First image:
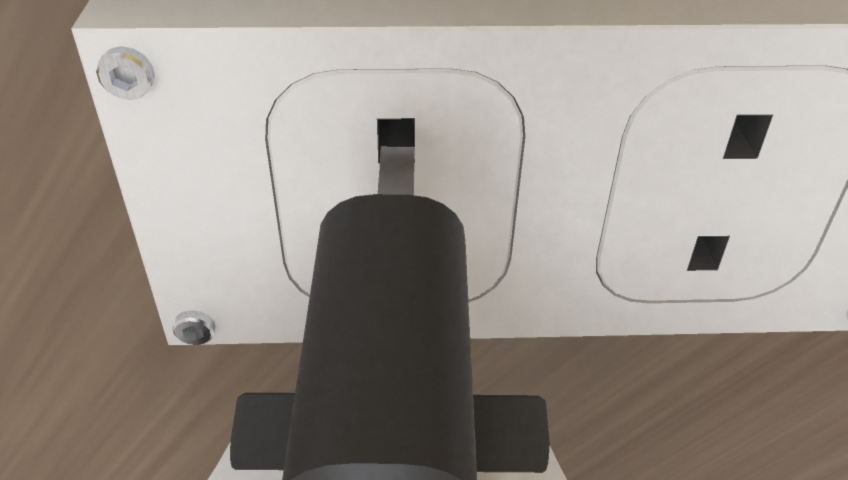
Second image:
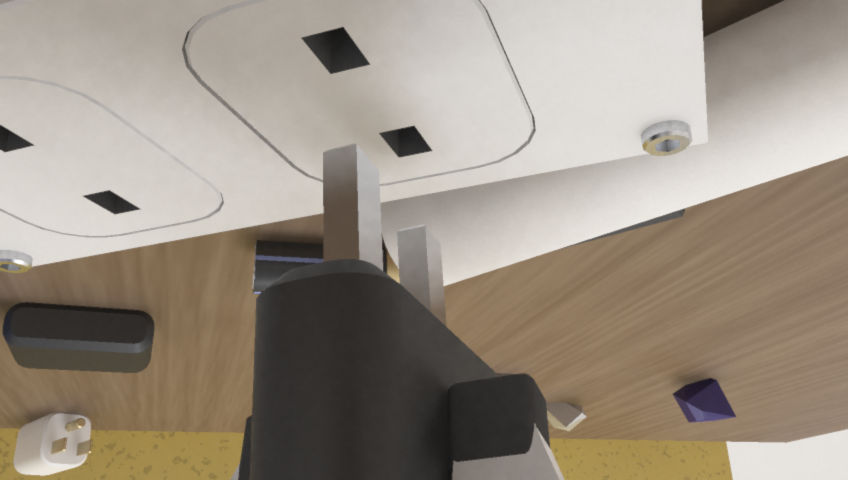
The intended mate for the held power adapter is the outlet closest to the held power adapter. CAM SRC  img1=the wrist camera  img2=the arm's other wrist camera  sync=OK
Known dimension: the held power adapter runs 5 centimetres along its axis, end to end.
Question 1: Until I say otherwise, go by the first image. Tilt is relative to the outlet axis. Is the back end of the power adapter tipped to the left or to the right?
left

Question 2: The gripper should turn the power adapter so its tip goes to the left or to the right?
So the tip goes to the left.

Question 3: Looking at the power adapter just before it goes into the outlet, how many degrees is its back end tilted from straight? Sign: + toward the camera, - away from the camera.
-2°

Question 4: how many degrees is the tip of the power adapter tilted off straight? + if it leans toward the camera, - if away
+2°

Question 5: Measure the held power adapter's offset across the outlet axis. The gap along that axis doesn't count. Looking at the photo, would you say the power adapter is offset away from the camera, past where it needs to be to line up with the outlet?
No
